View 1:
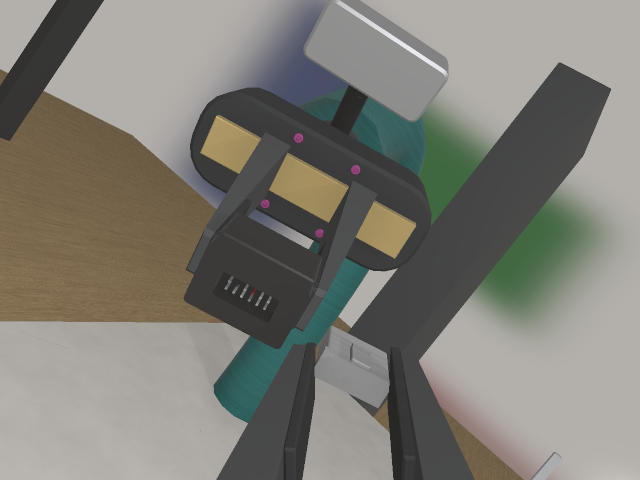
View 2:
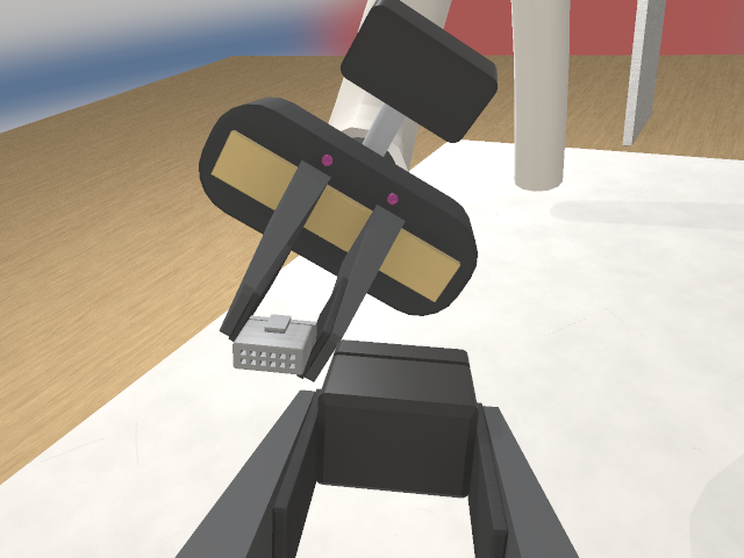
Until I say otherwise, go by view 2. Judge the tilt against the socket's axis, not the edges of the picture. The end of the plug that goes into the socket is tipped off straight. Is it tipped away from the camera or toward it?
away

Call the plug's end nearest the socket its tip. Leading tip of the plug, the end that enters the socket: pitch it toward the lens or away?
Toward the lens

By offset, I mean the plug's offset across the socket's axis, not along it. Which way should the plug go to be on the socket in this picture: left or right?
right

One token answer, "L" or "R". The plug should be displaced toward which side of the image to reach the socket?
R

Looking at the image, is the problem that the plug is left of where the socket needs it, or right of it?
It's left of it.
